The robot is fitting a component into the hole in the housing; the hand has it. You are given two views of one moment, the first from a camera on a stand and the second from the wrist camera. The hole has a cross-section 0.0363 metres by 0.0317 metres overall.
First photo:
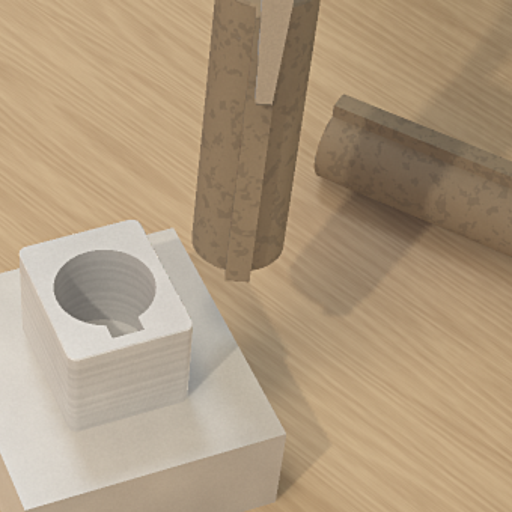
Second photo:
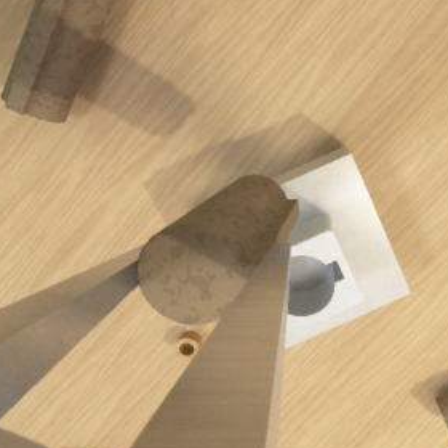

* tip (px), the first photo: [237, 242]
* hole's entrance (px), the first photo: [104, 287]
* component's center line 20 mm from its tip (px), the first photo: [243, 190]
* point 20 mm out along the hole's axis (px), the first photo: [105, 240]
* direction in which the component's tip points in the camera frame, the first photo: [-0.02, 0.63, 0.77]
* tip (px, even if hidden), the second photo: [256, 206]
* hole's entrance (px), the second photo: [302, 286]
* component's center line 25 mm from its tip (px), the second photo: [244, 219]
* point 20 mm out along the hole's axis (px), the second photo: [301, 303]
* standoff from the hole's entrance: 2 mm
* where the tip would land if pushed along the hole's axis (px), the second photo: [257, 205]
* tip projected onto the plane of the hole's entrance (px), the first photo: [236, 248]

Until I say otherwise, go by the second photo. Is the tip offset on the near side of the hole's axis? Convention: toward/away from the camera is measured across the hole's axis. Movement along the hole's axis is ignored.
yes

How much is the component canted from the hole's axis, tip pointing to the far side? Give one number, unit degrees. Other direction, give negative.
0

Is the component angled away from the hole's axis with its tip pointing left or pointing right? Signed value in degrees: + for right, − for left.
6

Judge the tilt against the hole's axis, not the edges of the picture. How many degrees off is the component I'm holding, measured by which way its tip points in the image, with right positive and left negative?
6°

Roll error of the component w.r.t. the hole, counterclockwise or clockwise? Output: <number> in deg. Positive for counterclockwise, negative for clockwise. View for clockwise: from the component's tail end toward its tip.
-24

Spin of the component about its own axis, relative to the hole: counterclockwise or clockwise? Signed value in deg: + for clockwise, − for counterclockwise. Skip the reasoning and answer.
24

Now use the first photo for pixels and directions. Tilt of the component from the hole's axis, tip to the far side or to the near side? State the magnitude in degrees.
6° to the near side

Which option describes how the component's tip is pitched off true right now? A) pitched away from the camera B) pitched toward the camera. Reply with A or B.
B
